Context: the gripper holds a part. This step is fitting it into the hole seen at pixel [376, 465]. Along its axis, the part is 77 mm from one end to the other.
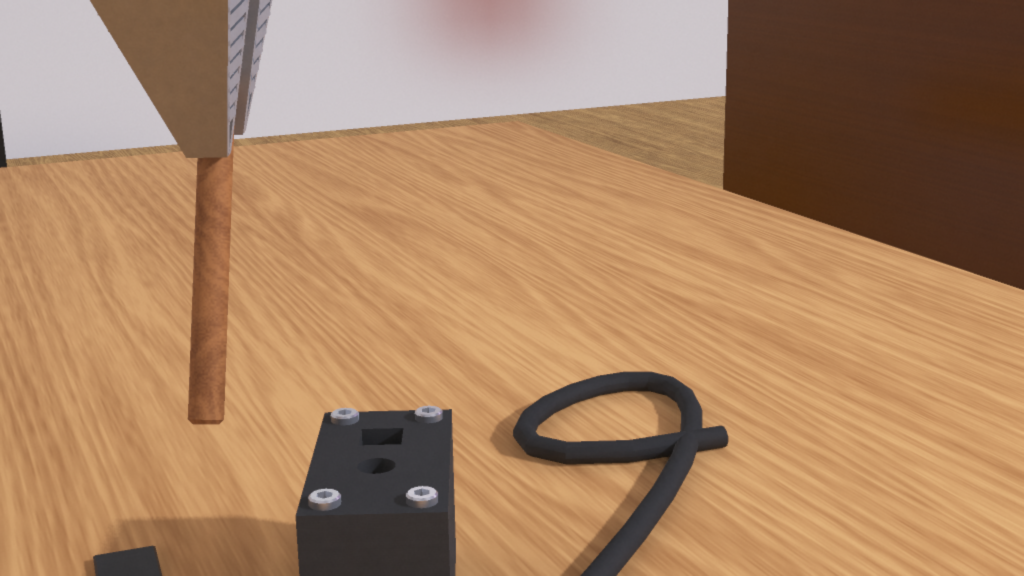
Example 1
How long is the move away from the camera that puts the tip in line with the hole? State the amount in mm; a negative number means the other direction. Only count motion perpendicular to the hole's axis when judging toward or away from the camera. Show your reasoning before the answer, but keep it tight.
Tip at [205, 424], hole at [376, 465]
Gap along the axis ≈ 10.5 mm
Pushed straight in, it lands at [209, 468]
Its miss has a component of 12.0 px away from the camera
Scale that way ≈ 1.79 px/mm
Offset = 12.0 / 1.79 = 6.7 mm
Final answer: -6.7

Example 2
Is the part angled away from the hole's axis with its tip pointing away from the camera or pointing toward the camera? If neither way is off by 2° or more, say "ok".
Toward

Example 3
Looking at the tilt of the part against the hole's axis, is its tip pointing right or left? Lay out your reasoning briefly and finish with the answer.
Tip at [205, 424]
50 mm back along its center line: [213, 199]
If it were straight, that would be at [186, 202]
The difference has a component of 22.9 px right
At about 4.71 px/mm, that's 22.9 / 4.71 = 4.9 mm
Its top leans asin(4.9 / 50) = 6° that way, so its tip points left
Final answer: Left

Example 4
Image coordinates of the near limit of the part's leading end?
[205, 424]

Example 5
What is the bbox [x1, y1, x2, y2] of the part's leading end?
[192, 423, 218, 424]

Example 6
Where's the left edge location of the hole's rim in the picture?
[357, 467]

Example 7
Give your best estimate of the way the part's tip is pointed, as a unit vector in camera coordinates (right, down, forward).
[-0.02, 1.00, -0.08]

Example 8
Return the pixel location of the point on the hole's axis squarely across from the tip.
[374, 421]

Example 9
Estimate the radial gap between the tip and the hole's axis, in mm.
37.2
